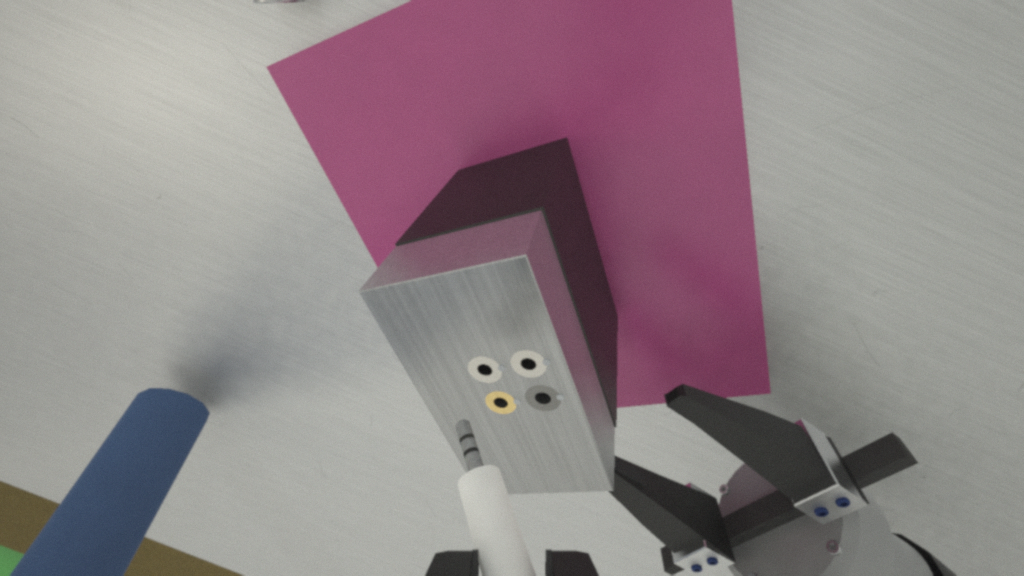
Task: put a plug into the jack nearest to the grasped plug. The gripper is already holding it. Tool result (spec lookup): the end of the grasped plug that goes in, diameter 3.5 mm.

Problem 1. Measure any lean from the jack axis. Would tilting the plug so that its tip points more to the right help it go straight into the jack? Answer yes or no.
yes

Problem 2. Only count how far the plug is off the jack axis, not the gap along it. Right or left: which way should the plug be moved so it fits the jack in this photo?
right

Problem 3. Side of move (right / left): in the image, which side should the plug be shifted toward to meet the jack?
Right

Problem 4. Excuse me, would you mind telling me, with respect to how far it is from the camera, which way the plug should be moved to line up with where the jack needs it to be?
Nearer the camera

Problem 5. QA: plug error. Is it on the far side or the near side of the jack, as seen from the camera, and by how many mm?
Far side, 1 mm

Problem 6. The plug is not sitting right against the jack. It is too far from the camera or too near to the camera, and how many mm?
Too far from the camera, by 1 mm.
